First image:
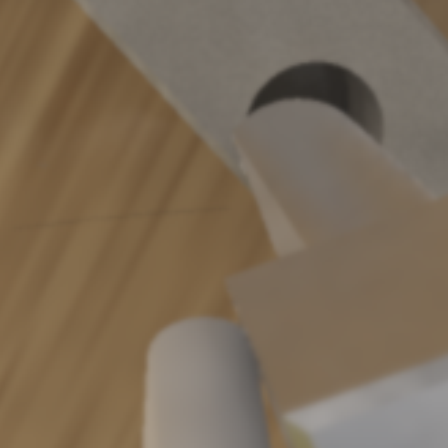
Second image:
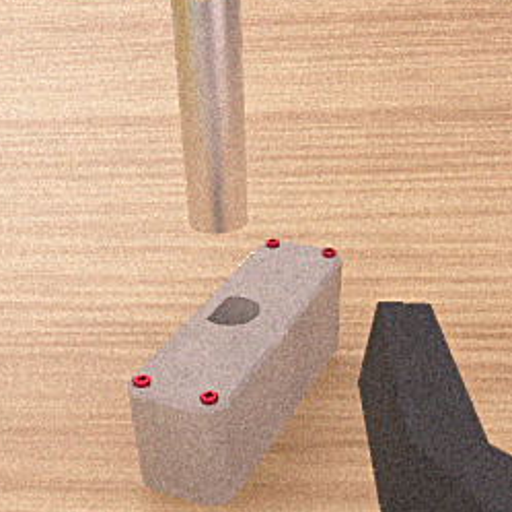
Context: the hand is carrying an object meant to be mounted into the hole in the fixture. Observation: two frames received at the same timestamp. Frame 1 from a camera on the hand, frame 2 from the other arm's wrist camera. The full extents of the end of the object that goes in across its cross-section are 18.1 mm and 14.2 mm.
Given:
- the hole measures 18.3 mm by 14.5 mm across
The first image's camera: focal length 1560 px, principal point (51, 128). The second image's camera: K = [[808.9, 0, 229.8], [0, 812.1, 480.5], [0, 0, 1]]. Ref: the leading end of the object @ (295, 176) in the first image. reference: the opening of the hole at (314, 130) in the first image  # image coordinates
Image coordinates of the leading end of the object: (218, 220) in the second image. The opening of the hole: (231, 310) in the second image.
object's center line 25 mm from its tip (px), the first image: (337, 231)
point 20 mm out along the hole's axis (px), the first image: (344, 162)
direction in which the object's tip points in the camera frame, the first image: [-0.01, -0.19, 0.98]
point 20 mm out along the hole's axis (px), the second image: (228, 251)
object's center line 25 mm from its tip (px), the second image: (213, 135)
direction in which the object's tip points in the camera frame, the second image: [0.05, 0.75, 0.66]
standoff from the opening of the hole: 27 mm
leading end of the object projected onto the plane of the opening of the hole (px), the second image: (223, 301)
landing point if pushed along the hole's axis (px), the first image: (261, 131)

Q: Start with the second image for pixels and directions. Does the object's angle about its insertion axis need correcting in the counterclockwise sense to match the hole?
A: Yes.

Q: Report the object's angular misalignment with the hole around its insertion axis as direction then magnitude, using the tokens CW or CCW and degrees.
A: CW 21.5

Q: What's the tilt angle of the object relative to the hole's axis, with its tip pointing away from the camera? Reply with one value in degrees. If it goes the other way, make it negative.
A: 0.0

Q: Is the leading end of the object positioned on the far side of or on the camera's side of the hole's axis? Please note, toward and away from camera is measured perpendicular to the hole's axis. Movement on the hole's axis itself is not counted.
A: far side

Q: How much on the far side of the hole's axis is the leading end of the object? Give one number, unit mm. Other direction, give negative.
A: 6

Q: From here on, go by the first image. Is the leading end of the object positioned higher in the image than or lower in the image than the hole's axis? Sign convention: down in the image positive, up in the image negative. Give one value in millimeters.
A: 0

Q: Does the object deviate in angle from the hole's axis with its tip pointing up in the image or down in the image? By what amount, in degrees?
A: 0.0 degrees

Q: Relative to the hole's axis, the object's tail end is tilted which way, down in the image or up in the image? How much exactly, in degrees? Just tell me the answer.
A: 0.0 degrees
